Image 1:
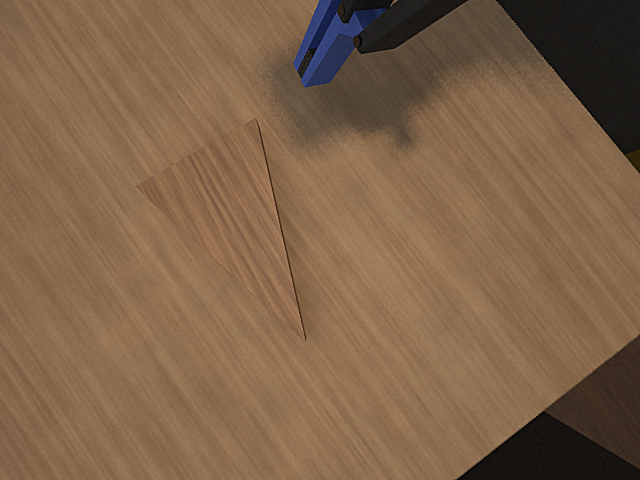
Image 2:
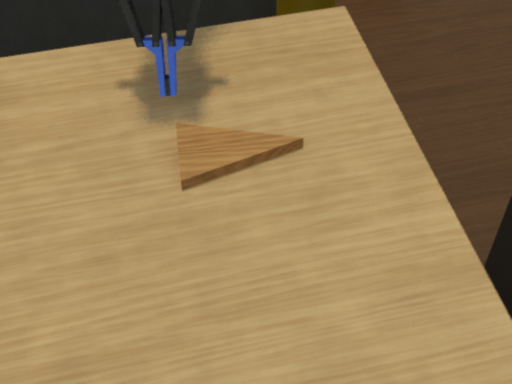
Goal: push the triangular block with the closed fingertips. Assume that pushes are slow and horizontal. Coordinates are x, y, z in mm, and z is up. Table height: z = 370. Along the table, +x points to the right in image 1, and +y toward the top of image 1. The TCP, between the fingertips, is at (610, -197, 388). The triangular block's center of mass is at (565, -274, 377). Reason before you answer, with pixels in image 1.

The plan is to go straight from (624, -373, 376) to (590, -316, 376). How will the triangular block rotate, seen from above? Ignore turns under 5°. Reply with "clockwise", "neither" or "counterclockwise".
Center of mass: (234, 215)
Path: (338, 394) to (277, 289)
The line of the push goes through the center of mass.
That leaves almost no lever to turn it.
Answer: neither
